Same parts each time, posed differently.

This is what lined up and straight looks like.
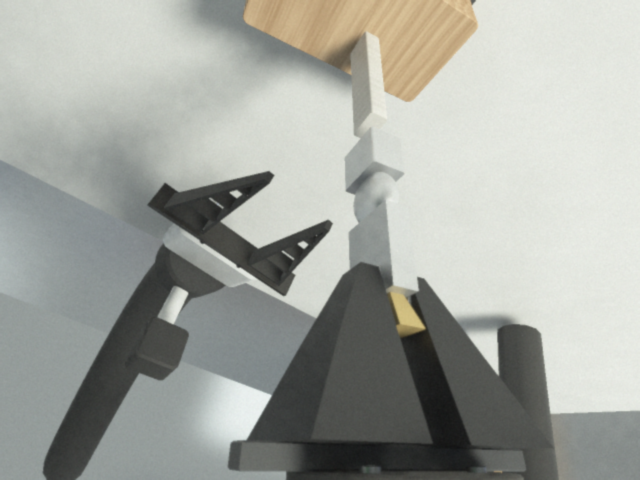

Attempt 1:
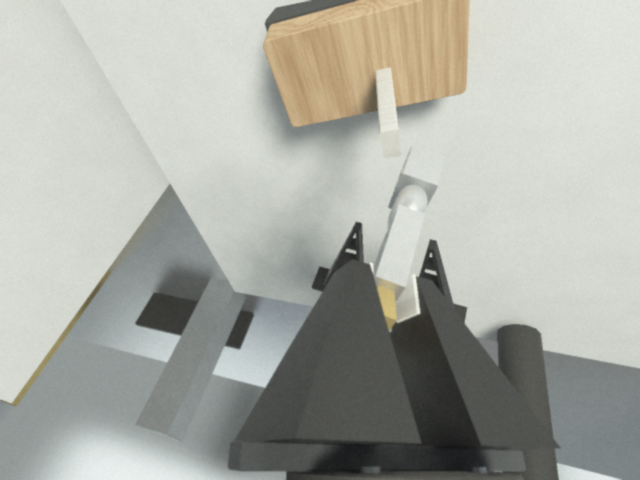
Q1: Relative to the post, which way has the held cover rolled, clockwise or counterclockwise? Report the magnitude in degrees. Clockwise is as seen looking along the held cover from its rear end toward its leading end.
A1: 22° clockwise
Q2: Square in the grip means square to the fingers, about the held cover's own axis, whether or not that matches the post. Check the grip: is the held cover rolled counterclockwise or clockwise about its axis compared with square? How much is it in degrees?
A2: 22° counterclockwise
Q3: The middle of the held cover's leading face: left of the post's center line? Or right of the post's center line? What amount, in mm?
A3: 12 mm right
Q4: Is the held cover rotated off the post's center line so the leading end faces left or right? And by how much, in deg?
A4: 17° right
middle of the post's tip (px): (390, 144)
